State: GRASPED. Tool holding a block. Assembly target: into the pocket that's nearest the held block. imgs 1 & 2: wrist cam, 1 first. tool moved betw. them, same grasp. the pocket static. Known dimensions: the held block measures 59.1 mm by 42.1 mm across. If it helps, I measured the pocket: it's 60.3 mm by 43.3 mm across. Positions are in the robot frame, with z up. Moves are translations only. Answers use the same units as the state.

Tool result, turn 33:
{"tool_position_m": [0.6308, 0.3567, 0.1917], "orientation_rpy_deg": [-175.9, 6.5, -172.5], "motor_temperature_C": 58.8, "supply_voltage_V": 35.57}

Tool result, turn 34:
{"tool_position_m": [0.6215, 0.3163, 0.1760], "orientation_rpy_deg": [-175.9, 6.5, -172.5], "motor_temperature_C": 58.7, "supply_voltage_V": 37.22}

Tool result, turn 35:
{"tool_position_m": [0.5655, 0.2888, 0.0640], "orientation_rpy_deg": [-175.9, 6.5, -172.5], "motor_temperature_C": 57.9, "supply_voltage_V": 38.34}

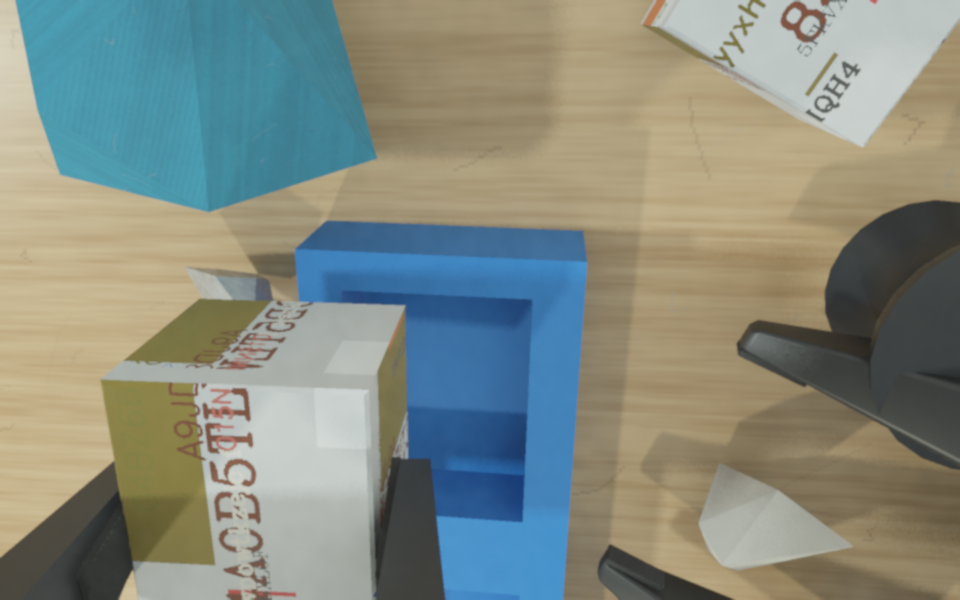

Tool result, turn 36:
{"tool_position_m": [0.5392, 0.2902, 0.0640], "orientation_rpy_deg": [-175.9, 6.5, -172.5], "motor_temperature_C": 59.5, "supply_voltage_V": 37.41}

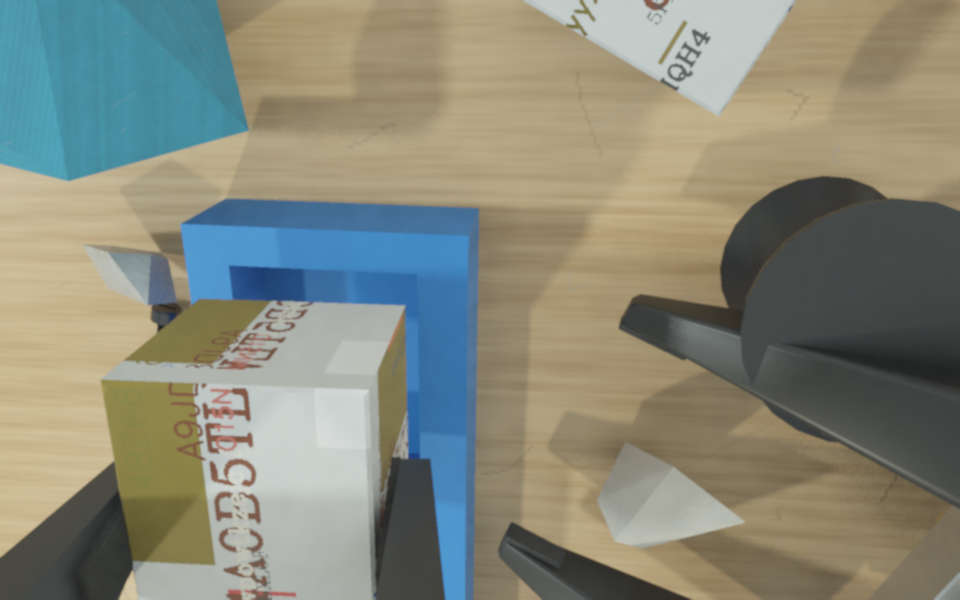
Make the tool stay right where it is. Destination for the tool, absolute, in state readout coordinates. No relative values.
[0.5392, 0.2902, 0.0640]
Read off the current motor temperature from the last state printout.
59.5 C
